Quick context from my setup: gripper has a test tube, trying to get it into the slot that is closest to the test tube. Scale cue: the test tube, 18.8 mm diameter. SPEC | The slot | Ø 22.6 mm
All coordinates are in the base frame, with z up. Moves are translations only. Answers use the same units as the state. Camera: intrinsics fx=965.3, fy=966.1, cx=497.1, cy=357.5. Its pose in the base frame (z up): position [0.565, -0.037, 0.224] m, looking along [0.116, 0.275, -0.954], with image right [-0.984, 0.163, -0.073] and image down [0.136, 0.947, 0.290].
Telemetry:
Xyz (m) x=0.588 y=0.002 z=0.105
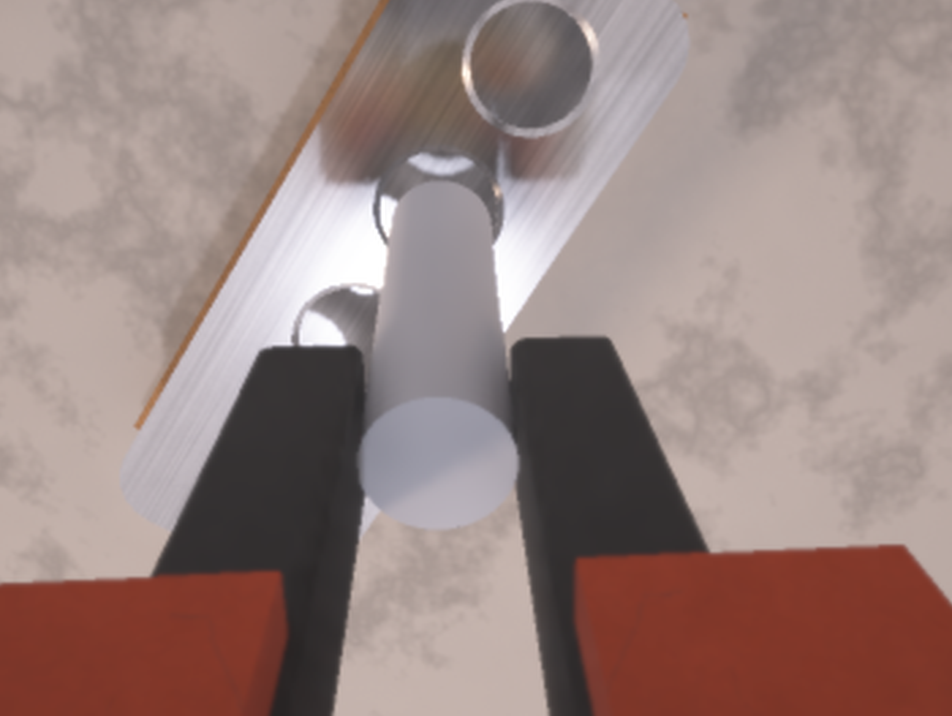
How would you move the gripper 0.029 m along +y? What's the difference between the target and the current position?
x=0.000 y=0.029 z=0.000
